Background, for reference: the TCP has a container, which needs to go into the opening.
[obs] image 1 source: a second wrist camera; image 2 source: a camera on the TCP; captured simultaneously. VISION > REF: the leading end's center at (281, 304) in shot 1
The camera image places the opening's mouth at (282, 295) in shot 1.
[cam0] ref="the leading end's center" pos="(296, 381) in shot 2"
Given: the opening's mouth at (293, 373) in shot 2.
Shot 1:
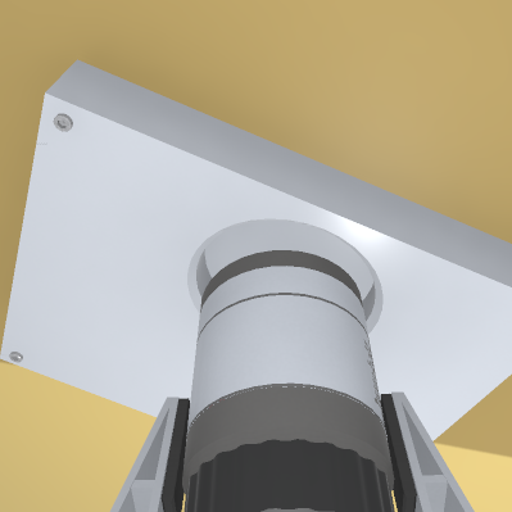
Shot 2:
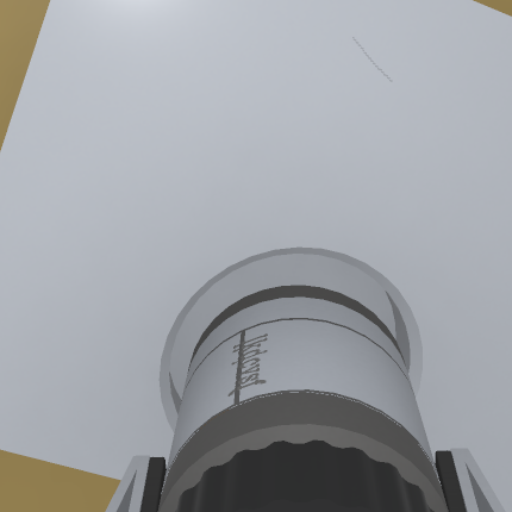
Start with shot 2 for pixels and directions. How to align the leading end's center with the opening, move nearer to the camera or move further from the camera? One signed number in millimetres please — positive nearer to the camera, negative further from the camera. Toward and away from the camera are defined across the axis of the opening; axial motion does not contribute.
0
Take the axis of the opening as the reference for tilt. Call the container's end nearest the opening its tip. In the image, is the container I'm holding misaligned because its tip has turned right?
Yes
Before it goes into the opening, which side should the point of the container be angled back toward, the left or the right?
It should be angled back toward the left.
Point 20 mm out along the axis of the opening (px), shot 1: (271, 355)
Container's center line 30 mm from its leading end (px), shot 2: (300, 476)
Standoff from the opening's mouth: 3 mm
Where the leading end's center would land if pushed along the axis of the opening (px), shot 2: (293, 373)
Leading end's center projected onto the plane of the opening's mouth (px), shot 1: (282, 295)
